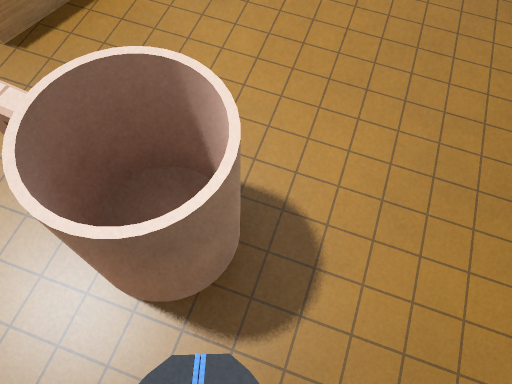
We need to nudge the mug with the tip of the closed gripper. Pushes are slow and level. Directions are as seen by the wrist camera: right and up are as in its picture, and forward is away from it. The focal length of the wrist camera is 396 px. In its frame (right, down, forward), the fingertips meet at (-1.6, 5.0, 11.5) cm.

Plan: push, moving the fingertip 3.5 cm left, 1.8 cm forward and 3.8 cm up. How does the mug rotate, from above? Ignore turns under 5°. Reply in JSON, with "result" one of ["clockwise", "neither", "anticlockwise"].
{"result": "clockwise"}
